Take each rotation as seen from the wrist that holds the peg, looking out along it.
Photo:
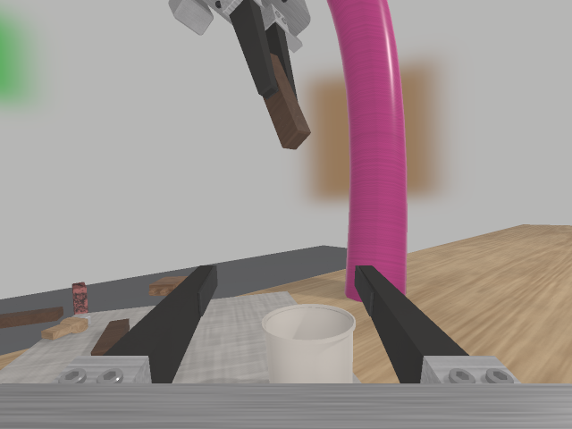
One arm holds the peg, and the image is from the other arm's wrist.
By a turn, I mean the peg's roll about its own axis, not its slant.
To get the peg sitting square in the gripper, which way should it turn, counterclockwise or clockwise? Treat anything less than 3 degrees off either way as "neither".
counterclockwise
